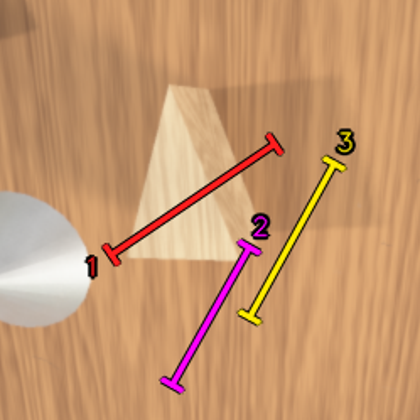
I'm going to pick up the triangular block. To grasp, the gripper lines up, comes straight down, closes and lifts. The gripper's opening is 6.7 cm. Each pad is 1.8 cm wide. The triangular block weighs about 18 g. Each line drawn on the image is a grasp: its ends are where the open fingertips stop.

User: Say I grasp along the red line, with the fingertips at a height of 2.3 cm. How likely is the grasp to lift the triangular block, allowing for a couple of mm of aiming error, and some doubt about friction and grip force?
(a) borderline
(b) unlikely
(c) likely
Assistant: c
